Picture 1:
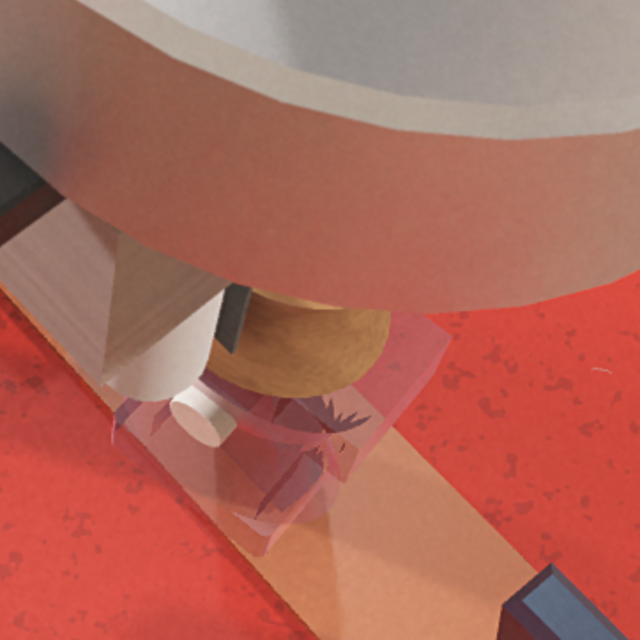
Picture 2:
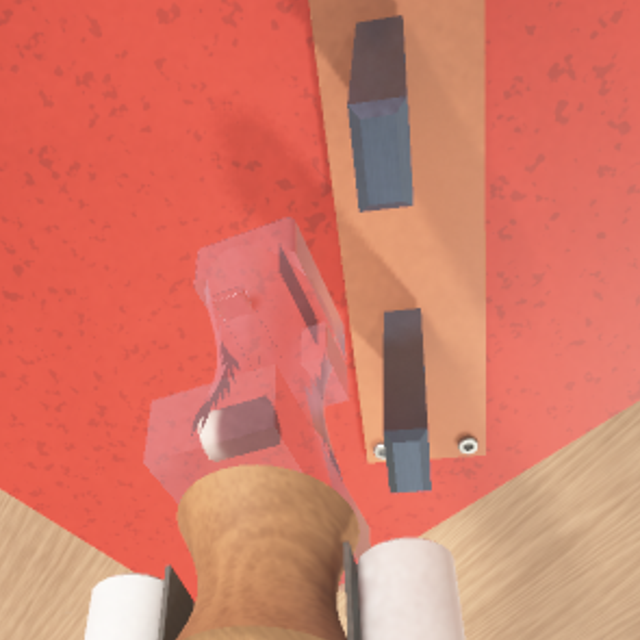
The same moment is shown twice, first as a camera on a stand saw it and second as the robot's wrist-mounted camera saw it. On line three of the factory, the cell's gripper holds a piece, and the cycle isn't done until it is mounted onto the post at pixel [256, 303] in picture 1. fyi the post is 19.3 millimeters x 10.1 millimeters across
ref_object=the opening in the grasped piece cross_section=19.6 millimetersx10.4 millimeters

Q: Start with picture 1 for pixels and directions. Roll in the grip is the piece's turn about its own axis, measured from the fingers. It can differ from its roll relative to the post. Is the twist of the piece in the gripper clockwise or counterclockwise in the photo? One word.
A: counterclockwise
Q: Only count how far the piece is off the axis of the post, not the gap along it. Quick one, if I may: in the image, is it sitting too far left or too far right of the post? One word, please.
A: left
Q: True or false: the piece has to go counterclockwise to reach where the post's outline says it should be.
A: False.
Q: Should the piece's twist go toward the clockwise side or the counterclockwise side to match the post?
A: clockwise
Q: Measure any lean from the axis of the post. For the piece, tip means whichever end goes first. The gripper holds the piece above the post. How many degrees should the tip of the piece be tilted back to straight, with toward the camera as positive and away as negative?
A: +7°
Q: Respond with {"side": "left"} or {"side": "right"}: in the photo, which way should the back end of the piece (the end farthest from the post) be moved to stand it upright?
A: {"side": "left"}
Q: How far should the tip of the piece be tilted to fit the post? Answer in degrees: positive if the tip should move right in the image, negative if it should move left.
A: +8°
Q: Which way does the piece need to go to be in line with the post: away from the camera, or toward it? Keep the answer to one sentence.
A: It needs to go away from the camera.
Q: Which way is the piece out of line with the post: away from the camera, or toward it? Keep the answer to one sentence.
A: It is out of line toward the camera.
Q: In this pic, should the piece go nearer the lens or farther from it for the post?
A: Farther
